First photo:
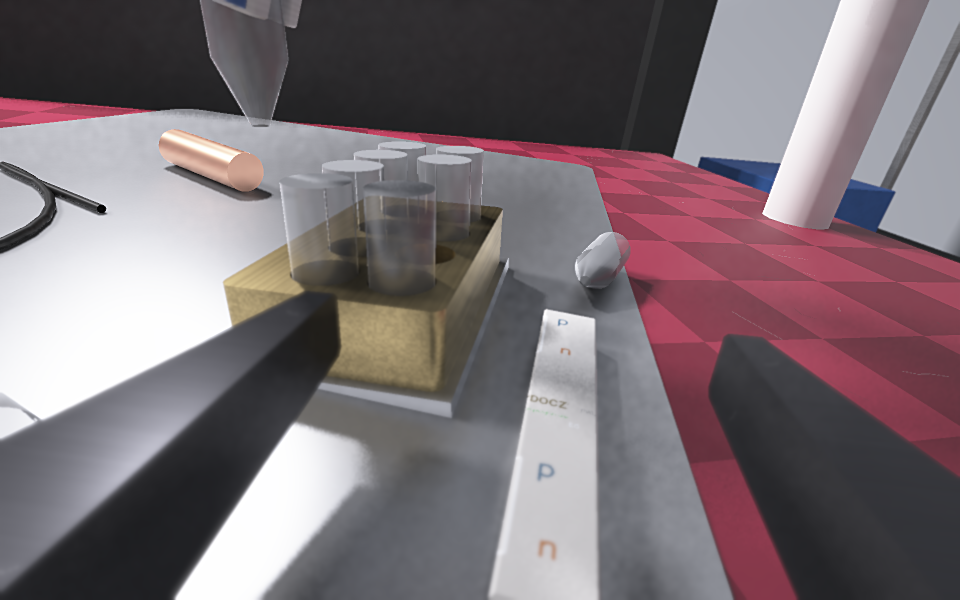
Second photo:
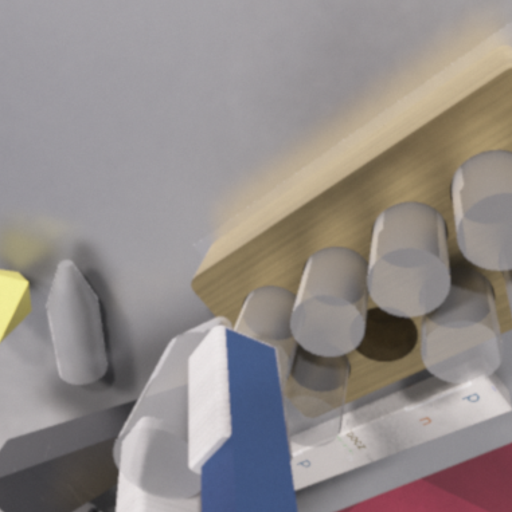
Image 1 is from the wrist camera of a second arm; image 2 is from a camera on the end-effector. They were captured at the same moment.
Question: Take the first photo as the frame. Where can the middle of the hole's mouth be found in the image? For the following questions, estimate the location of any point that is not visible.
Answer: (425, 253)
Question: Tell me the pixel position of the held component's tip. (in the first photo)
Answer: (260, 125)
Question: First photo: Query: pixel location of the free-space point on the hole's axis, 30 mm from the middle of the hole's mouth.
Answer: (425, 144)
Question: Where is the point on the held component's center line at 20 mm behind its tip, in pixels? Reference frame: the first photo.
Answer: (246, 31)
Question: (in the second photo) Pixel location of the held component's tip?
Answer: (222, 324)
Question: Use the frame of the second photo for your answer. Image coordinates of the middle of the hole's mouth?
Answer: (383, 334)
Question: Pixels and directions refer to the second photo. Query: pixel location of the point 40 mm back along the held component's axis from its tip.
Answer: (163, 456)
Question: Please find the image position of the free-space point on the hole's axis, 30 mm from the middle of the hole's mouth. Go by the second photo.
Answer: (377, 408)
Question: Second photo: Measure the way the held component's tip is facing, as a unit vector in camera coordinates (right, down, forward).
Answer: [0.29, -0.54, 0.79]
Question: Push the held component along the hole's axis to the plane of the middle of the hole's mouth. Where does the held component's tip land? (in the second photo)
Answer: (252, 254)
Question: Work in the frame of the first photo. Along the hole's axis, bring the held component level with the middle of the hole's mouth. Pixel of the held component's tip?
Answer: (279, 256)
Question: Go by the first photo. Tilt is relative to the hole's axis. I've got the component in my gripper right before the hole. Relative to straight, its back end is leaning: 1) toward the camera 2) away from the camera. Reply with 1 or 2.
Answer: 1
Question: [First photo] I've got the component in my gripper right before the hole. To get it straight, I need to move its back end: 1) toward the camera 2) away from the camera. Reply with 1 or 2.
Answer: 2
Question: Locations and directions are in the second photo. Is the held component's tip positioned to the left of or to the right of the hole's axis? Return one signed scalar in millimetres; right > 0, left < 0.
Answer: -36.7
